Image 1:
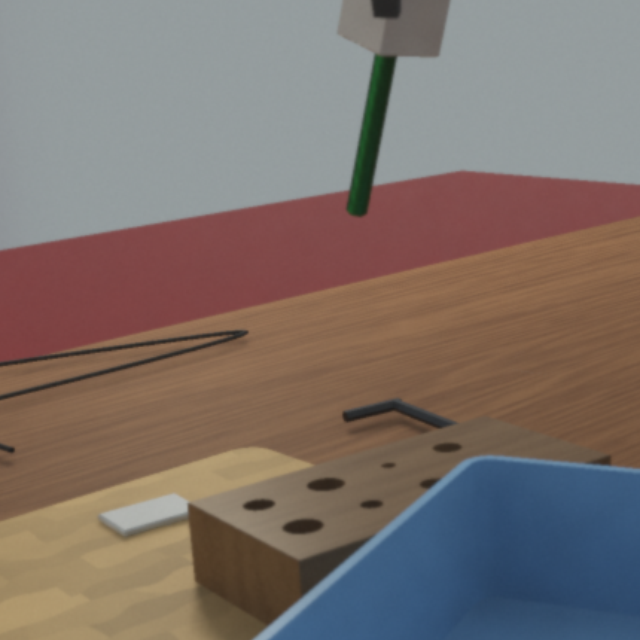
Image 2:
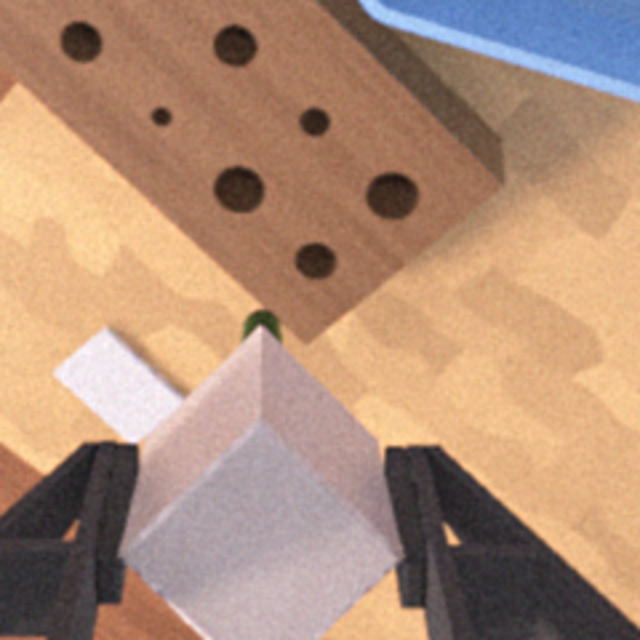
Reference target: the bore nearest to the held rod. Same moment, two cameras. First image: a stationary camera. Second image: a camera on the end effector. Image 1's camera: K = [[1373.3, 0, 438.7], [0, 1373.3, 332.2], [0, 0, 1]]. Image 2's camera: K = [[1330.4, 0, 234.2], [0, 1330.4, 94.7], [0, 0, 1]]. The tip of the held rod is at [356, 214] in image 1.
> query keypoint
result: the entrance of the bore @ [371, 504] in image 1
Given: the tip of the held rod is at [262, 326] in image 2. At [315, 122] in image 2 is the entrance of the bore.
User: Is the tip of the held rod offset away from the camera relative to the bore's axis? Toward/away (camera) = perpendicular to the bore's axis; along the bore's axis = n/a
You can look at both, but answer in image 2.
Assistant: no
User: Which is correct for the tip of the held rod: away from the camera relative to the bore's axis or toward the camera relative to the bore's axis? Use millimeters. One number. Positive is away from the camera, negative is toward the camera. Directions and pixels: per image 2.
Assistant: -0.8
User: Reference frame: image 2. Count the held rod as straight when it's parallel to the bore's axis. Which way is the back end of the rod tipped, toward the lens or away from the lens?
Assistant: Toward the lens
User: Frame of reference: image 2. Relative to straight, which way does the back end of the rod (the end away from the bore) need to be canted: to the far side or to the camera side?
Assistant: Far side
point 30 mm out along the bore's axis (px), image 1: [364, 393]
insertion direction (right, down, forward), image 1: [0.05, 0.97, 0.24]
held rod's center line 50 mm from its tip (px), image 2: [261, 465]
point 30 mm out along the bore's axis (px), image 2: [297, 189]
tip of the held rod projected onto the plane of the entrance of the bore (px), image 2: [315, 118]
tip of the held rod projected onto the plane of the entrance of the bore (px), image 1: [374, 504]
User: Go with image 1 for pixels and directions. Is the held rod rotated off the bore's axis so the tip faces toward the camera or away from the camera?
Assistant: away
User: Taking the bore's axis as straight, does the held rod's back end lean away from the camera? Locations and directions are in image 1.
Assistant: no
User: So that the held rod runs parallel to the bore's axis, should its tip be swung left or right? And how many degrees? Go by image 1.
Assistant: right, 13 degrees
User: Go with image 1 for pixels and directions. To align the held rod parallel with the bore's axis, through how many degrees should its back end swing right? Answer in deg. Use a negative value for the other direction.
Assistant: -13
